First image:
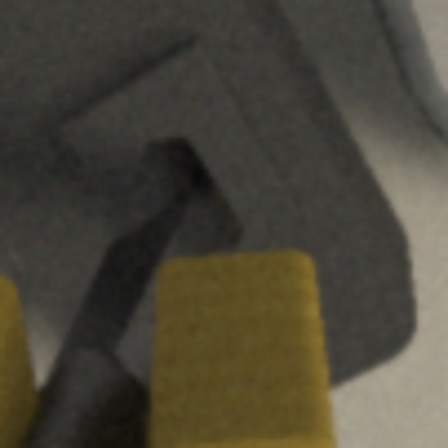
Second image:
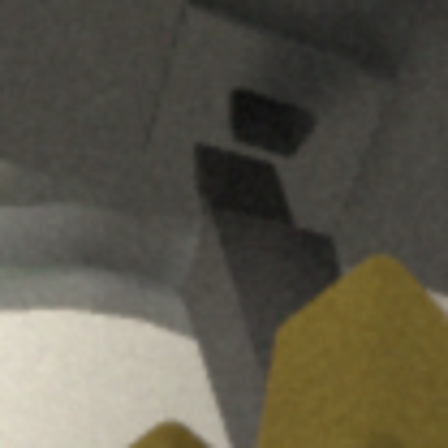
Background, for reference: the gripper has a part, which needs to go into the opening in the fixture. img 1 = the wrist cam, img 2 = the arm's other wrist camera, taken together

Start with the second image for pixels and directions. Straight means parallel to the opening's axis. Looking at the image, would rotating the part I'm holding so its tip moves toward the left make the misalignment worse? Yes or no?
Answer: Yes

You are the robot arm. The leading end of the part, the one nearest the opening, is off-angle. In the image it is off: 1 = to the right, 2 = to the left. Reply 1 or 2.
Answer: 2

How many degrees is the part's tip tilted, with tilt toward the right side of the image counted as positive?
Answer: -5°

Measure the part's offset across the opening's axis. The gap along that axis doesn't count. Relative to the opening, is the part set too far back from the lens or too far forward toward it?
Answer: Too far back from the lens, 1 mm.

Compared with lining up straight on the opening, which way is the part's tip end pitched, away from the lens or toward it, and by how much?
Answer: Toward the lens, 2°

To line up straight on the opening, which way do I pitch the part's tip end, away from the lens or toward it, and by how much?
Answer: Away from the lens, 2°

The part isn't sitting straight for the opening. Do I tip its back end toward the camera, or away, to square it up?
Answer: Toward

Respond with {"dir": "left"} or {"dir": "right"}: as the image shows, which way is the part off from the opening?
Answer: {"dir": "left"}
